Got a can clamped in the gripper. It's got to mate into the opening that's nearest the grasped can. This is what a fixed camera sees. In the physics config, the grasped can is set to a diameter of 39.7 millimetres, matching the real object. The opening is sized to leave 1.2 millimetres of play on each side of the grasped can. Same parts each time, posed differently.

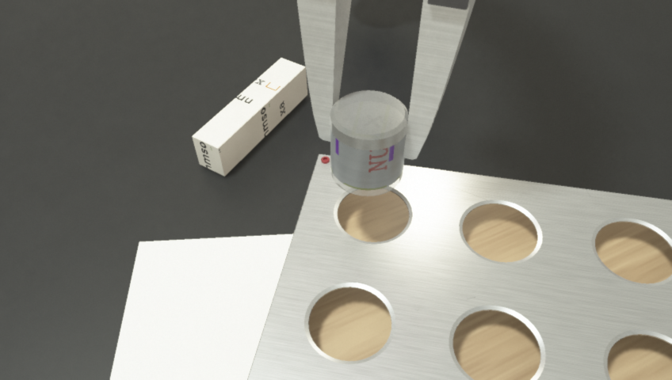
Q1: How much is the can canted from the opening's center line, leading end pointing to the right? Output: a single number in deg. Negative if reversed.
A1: -1
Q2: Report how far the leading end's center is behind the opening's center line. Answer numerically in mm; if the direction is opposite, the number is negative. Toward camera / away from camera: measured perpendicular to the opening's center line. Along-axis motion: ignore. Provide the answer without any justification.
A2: 5
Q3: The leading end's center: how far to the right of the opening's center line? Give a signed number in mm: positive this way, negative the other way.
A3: -4
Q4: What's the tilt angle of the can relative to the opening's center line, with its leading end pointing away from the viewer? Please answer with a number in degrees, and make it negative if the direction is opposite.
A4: -3
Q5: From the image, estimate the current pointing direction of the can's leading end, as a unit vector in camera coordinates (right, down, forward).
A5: [0.00, 0.70, 0.71]
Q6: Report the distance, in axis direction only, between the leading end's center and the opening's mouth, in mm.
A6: 28

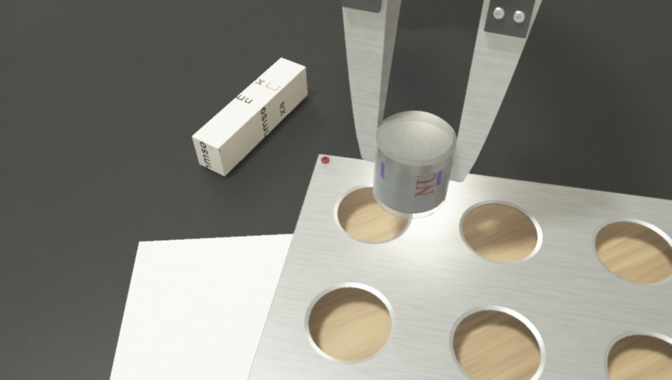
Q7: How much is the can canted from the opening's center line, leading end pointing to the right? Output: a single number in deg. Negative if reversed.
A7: -1
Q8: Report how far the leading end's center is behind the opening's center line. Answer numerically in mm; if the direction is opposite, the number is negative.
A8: -6
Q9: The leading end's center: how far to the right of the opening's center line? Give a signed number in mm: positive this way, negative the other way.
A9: 19
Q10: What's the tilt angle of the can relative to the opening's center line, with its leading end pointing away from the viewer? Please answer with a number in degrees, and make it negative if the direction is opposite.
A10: -1
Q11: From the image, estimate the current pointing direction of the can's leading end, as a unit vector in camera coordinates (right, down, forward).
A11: [0.01, 0.68, 0.74]
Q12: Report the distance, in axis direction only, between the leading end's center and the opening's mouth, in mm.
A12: 26

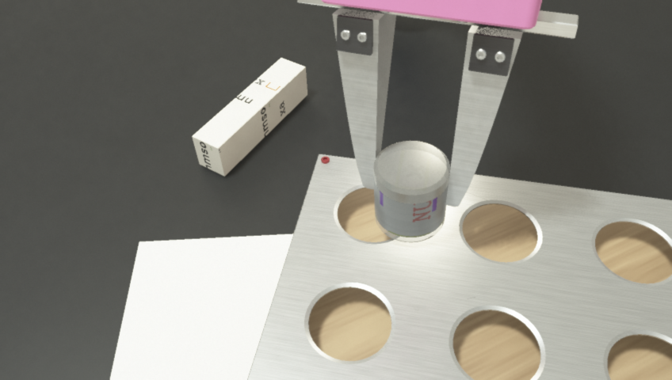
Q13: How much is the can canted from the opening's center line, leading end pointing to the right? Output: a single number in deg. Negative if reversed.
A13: 3
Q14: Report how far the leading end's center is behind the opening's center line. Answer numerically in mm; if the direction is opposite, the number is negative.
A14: -4
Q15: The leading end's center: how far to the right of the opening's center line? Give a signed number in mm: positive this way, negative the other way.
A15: 21
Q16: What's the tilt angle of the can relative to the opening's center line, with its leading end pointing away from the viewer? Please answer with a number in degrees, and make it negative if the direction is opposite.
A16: 0
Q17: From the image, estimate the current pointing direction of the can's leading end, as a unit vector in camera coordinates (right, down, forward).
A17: [0.06, 0.67, 0.74]
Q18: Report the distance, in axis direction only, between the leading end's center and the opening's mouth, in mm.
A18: 3

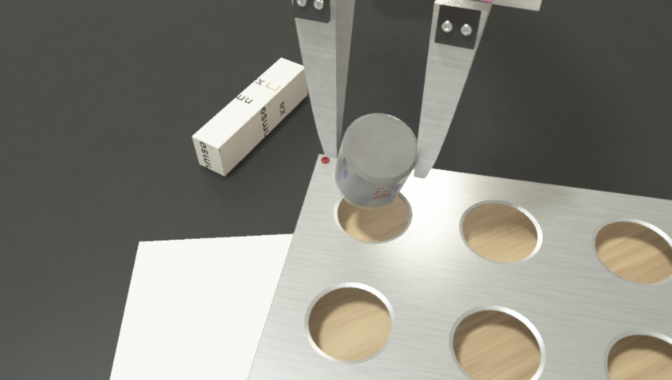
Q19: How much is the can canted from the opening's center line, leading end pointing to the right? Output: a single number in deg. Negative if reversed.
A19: -9
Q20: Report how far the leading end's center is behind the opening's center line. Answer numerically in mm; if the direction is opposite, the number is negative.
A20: 10
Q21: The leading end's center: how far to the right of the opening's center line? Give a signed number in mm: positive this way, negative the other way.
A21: -4
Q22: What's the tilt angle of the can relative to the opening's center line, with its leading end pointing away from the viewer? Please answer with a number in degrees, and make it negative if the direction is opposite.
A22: 20
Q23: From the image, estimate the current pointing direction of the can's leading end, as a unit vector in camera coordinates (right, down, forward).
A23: [-0.12, 0.36, 0.92]
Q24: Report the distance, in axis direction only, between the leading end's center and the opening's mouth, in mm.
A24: 18

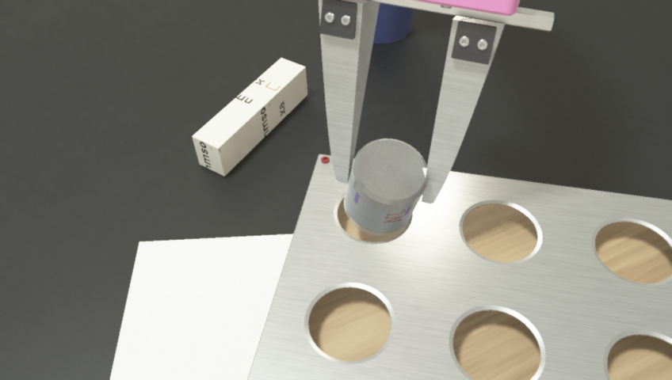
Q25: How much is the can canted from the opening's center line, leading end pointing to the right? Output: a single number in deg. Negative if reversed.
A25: -8
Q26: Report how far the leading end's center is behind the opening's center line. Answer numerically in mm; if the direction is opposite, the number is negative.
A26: 1
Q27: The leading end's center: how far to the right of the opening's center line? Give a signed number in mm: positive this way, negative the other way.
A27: 2
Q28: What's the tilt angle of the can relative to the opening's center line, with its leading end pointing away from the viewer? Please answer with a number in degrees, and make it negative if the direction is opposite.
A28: 13
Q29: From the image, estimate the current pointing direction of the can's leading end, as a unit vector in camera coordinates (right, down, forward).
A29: [-0.11, 0.47, 0.88]
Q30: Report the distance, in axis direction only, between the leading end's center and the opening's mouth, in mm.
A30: 5

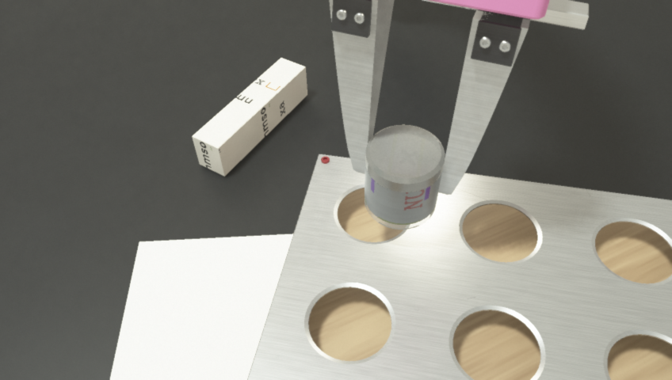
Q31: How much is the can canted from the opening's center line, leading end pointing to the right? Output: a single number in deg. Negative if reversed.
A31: 0
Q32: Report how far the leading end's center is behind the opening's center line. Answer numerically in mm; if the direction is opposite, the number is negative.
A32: -5
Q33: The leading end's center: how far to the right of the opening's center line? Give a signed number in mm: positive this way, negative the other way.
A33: 15
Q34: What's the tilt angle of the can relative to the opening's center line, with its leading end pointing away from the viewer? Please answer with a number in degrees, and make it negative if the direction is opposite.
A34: 4
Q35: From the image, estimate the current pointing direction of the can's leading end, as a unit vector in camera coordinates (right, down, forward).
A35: [0.02, 0.62, 0.79]
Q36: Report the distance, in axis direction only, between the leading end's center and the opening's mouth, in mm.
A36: 16

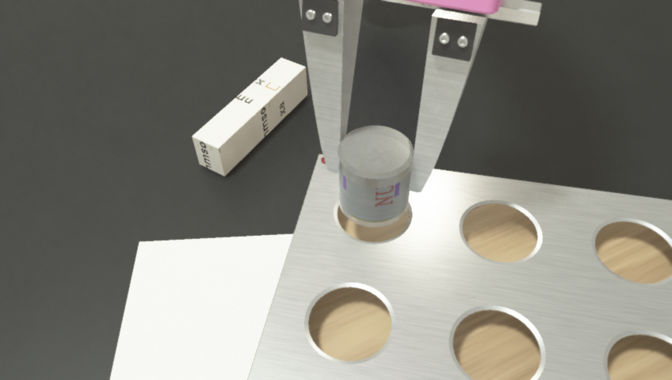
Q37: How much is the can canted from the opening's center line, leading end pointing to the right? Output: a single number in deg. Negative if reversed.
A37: 0
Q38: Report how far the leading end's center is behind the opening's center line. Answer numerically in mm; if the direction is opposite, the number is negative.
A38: 0
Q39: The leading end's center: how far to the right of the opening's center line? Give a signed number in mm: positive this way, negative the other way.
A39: 0
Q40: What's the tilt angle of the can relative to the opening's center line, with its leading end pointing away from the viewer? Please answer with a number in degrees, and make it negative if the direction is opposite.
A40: 0
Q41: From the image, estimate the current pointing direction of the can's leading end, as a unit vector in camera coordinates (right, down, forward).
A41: [0.02, 0.67, 0.75]
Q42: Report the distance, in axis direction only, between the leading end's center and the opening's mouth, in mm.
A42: 9

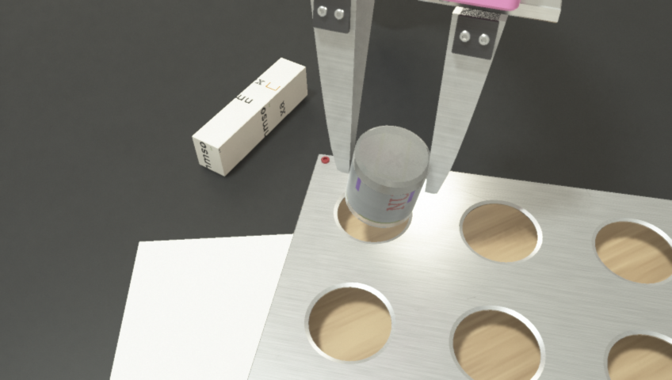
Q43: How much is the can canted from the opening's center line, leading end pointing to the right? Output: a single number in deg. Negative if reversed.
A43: -8
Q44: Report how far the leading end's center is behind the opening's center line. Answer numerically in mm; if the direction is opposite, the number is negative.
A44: -1
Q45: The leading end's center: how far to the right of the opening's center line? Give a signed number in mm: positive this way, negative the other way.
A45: 3
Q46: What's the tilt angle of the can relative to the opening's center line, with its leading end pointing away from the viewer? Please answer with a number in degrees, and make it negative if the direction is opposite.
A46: 7
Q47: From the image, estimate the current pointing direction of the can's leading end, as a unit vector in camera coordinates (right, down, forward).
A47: [-0.11, 0.56, 0.82]
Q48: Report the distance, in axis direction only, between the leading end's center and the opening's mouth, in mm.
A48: 13
